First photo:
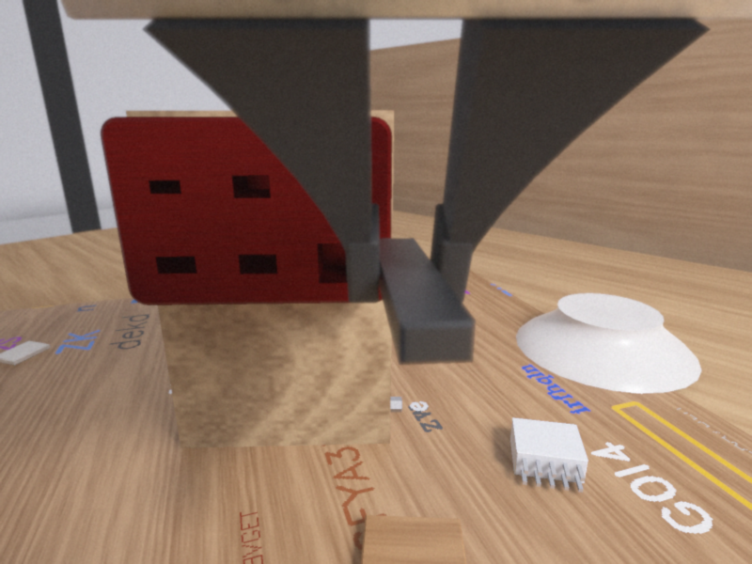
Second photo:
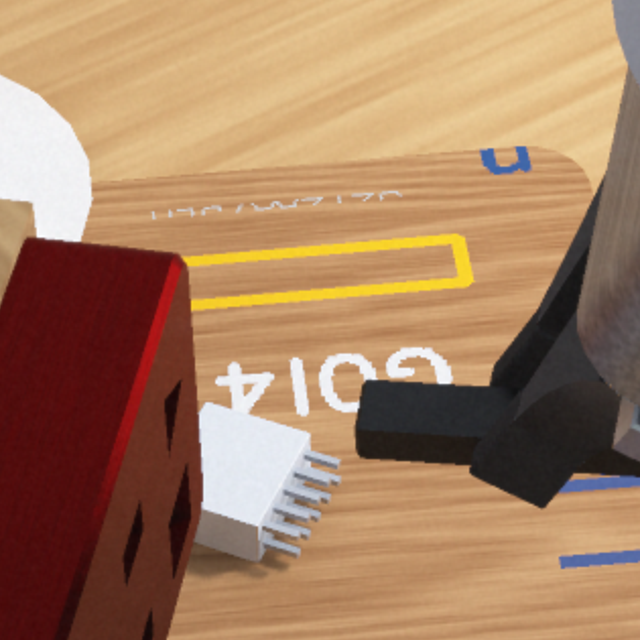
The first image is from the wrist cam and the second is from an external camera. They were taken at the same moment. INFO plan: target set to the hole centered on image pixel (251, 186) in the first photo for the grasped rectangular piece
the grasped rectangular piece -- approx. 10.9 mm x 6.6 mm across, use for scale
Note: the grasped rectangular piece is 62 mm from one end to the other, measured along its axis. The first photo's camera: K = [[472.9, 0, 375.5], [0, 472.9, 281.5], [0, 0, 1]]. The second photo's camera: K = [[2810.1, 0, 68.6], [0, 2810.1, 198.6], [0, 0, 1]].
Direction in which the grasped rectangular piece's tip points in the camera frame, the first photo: [-0.07, -0.28, 0.96]
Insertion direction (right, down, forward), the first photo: [-0.03, -0.33, 0.94]
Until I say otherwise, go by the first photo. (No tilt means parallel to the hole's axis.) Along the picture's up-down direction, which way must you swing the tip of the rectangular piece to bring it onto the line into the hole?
Upward
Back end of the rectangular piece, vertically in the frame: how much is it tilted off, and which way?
3°, up
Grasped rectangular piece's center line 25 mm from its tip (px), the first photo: (404, 274)
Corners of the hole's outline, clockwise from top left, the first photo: (231, 175), (269, 174), (270, 198), (233, 198)
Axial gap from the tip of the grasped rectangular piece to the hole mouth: 26 mm
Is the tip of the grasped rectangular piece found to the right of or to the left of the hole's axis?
Right
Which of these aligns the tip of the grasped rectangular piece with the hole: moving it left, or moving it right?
Left
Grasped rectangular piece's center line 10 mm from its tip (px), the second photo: (422, 422)
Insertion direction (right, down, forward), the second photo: [-0.97, -0.10, 0.23]
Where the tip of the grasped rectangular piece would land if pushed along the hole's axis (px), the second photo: (197, 398)
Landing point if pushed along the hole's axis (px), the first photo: (387, 228)
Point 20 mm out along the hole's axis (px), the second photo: (268, 561)
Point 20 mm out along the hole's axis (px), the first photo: (235, 197)
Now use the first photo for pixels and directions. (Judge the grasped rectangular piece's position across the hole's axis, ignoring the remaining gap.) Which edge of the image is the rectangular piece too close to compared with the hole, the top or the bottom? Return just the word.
bottom
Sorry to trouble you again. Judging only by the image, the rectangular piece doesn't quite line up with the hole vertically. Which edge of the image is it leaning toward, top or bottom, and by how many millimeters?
Bottom, 13 mm
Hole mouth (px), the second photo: (133, 543)
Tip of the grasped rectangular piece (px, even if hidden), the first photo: (393, 249)
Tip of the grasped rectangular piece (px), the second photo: (359, 418)
